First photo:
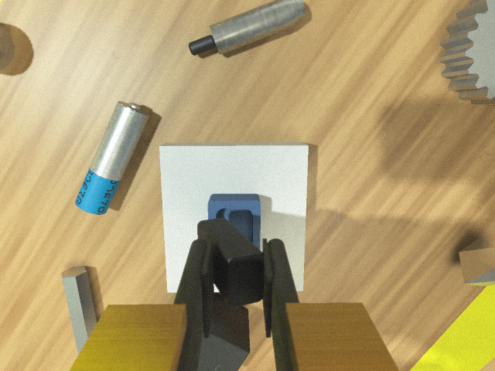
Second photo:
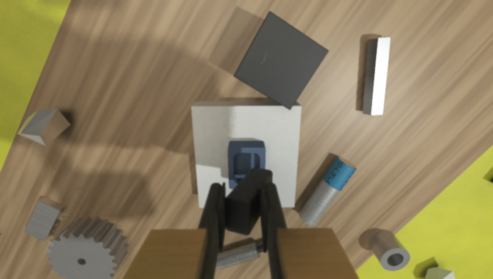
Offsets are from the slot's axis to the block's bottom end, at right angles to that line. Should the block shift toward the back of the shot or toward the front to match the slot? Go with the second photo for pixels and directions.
Toward the front
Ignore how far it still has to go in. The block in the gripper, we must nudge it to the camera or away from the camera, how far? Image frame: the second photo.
To the camera, 2.1 mm.
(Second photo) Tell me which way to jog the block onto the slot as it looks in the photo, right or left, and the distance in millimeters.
Left, 7.9 millimeters
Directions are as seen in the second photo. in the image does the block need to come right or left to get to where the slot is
left
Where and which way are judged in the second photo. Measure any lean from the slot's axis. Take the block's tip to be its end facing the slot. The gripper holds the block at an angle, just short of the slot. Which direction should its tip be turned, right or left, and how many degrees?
Left, 21.5 degrees
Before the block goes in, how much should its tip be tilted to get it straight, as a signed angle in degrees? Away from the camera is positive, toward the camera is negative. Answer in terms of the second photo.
-2.8°
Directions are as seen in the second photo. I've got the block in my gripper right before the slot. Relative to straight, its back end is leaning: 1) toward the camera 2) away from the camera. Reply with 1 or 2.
1
